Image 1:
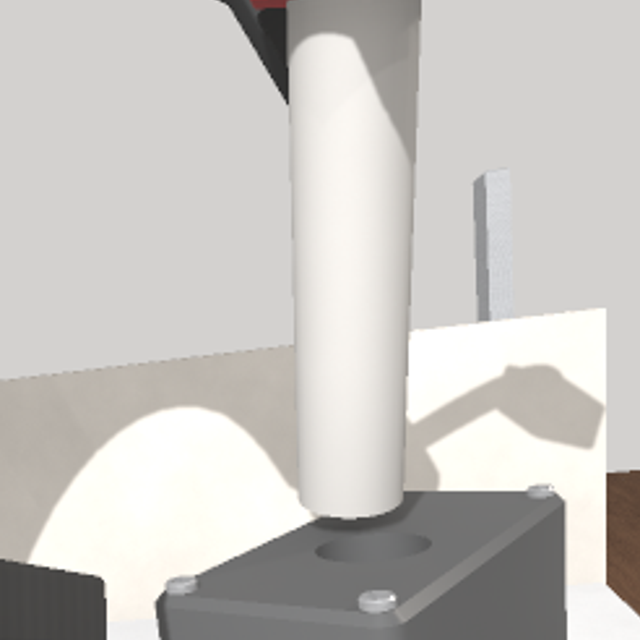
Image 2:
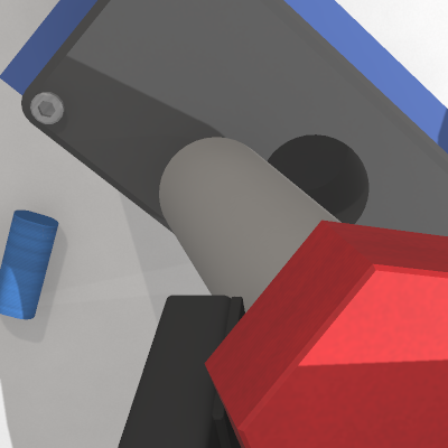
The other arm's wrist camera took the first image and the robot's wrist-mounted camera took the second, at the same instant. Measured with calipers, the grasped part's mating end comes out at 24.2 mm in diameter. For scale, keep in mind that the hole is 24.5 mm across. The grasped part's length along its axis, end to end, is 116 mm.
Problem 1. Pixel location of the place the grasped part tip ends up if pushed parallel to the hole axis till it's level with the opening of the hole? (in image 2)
[217, 185]
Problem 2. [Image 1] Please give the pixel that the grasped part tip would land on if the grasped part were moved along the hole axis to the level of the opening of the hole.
[352, 526]
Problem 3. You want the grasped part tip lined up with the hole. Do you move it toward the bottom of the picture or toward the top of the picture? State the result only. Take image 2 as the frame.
down
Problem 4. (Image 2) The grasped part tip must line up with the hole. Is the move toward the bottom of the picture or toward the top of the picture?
down
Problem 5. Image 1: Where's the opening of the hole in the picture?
[372, 546]
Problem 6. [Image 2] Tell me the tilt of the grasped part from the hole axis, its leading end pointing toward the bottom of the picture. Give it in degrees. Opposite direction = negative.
1
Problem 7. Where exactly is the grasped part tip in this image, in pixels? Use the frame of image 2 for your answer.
[216, 193]
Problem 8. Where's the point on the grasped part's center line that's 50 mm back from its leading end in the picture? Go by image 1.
[351, 270]
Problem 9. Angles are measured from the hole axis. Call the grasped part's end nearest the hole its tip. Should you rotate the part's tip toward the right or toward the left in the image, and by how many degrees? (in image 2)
Toward the right, 13°
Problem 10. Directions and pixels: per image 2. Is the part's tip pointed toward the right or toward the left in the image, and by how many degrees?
Toward the left, 13°
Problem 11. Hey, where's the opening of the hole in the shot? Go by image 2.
[314, 189]
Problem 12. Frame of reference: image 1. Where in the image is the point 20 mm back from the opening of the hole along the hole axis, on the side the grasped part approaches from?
[366, 452]
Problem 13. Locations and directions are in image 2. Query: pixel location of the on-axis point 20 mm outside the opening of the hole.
[321, 214]
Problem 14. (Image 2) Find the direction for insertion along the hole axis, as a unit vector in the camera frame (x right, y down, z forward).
[-0.15, -0.39, 0.91]
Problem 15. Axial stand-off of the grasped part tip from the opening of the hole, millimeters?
7.1 mm
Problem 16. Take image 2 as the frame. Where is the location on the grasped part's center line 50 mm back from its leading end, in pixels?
[276, 262]
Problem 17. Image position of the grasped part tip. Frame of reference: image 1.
[350, 496]
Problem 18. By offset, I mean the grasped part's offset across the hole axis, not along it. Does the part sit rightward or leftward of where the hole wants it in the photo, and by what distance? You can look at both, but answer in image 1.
Leftward, 4.1 mm
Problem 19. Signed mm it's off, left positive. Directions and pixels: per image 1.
4.1 mm
